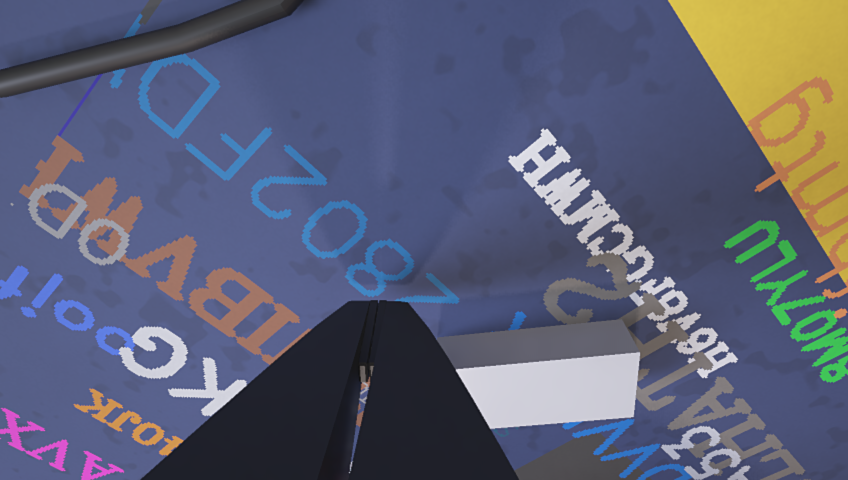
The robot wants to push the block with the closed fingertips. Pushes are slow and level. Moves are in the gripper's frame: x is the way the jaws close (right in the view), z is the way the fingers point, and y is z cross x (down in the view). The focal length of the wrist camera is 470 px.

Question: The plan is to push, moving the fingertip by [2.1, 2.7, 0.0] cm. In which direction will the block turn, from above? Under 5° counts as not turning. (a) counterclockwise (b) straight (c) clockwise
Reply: a

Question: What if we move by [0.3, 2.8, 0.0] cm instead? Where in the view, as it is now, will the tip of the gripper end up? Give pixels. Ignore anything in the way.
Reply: [395, 398]
